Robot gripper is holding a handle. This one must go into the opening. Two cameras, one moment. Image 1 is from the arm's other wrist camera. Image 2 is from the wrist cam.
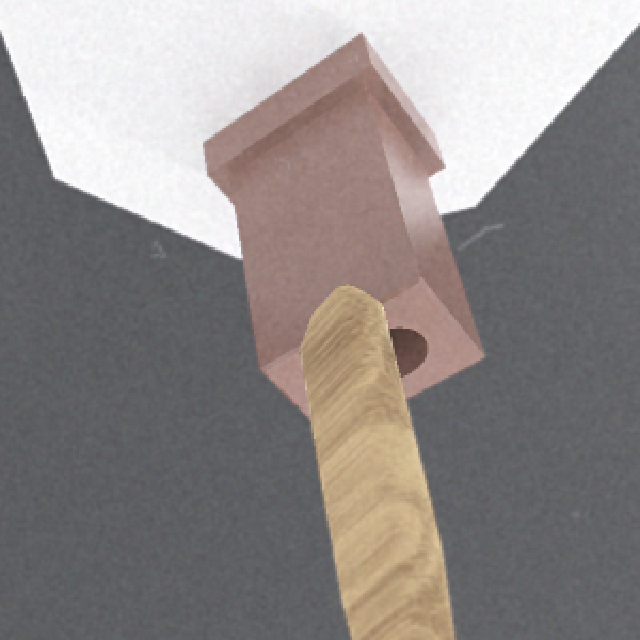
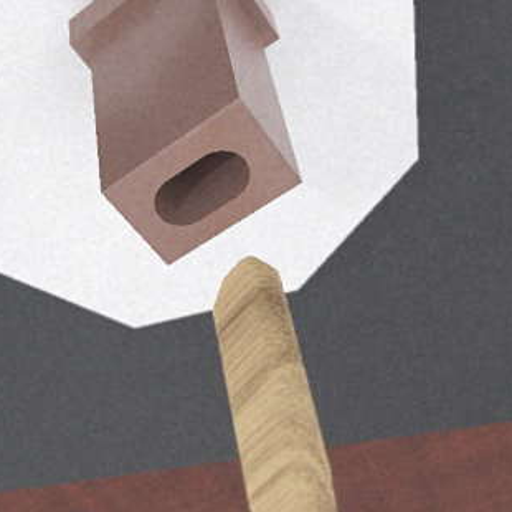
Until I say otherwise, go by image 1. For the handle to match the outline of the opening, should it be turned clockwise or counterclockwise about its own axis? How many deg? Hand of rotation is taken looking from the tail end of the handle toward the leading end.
clockwise, 21°
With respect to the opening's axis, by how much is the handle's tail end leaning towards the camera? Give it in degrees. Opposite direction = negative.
1
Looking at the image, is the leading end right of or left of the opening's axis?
left
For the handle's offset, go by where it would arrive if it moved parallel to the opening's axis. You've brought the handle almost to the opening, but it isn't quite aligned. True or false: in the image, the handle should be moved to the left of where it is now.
False
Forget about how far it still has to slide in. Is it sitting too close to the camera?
Yes
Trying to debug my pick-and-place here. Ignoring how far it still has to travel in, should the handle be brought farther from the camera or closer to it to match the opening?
Farther
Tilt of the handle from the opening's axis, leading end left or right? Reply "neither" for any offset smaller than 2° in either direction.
neither
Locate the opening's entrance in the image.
[372, 365]
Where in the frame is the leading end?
[335, 307]
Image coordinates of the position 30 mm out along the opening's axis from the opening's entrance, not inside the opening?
[424, 580]
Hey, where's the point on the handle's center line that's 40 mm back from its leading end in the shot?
[399, 619]
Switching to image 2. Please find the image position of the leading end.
[241, 274]
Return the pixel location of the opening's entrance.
[201, 189]
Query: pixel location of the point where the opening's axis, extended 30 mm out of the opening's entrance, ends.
[232, 360]
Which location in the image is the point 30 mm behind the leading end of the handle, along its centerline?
[280, 452]
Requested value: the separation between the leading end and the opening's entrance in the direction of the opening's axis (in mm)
3 mm
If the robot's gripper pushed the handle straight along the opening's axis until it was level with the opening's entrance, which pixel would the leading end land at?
[238, 259]
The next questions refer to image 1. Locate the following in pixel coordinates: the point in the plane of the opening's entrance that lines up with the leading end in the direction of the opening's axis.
[331, 289]
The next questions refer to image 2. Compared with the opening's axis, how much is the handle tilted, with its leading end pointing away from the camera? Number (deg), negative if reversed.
-1
